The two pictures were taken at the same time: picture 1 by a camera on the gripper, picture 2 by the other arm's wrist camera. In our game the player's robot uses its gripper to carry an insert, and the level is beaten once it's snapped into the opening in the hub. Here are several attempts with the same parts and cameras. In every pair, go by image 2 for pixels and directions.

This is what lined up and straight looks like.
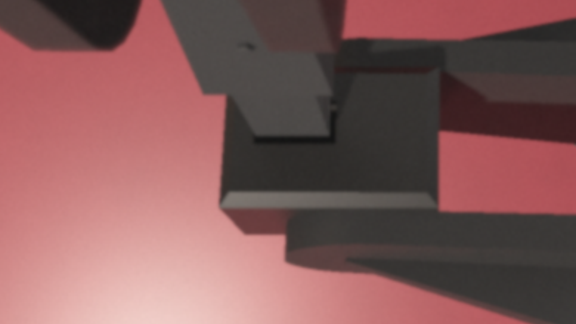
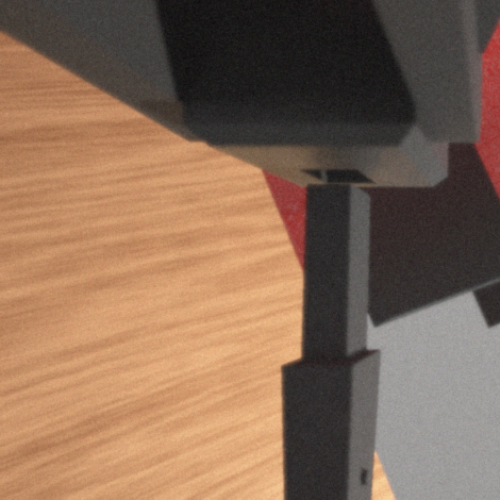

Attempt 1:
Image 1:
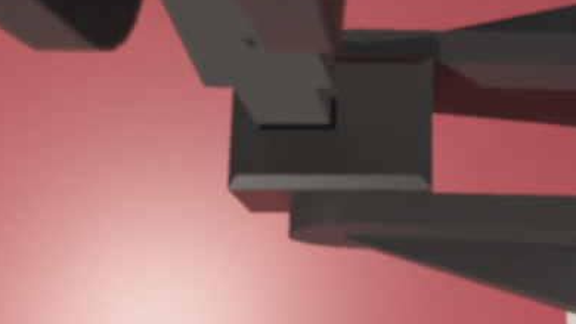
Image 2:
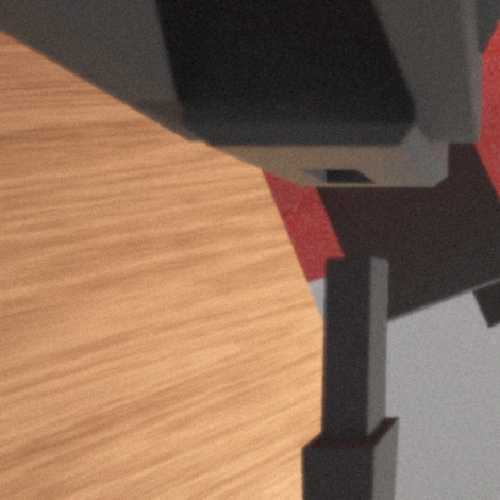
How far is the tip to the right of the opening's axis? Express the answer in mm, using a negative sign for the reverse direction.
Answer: +2
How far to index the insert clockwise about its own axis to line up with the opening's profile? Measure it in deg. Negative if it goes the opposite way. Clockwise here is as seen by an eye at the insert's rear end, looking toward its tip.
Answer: 0
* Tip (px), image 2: (358, 258)
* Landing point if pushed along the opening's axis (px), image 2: (360, 175)
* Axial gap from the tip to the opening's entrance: 9 mm
